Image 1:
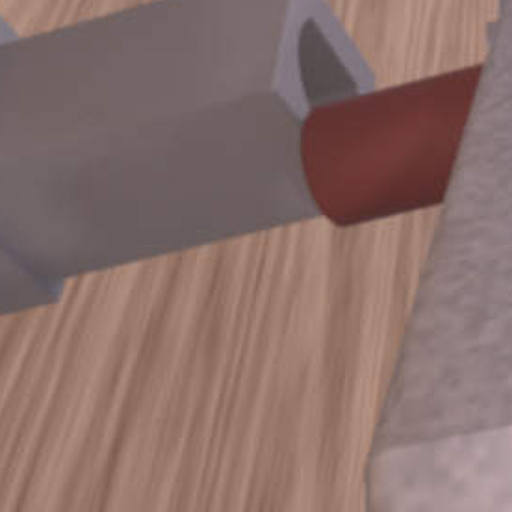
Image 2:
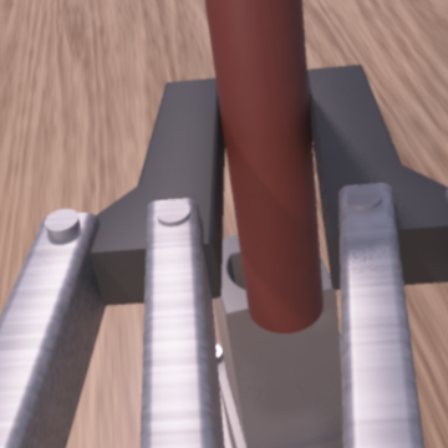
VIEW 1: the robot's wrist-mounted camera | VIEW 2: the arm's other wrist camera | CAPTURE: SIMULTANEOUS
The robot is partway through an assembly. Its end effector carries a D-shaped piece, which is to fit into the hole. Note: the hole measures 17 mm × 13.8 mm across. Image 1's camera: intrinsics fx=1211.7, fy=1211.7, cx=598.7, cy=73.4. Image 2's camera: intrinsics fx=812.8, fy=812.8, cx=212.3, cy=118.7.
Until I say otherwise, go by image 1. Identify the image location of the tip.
(328, 167)
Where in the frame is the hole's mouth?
(331, 82)
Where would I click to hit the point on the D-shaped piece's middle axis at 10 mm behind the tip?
(405, 148)
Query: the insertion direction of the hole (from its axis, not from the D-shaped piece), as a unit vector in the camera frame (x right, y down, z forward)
[-0.95, 0.24, 0.19]
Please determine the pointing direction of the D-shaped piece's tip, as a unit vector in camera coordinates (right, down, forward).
[-0.95, 0.24, 0.19]
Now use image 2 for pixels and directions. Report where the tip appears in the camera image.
(285, 306)
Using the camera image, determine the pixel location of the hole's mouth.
(266, 263)
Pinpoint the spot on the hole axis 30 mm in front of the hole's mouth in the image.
(252, 148)
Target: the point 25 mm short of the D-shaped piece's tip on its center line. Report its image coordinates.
(275, 208)
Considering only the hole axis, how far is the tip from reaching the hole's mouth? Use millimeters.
1.2 mm
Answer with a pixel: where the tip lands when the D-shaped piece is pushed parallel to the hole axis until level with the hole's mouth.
(286, 310)
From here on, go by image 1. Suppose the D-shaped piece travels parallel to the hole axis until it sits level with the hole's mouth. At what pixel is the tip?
(319, 169)
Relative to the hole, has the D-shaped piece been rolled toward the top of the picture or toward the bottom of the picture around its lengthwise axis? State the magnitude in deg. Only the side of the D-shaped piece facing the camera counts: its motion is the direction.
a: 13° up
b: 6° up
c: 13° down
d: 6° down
a
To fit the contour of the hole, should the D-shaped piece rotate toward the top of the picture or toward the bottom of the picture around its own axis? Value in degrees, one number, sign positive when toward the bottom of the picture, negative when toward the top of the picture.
+13
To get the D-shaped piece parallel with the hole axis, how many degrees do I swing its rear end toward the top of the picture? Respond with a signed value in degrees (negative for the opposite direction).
0
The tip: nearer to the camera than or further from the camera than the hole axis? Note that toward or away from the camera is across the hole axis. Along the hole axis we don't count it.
nearer
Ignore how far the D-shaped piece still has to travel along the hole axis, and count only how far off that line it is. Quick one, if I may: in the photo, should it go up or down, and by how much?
Up, 10.1 mm
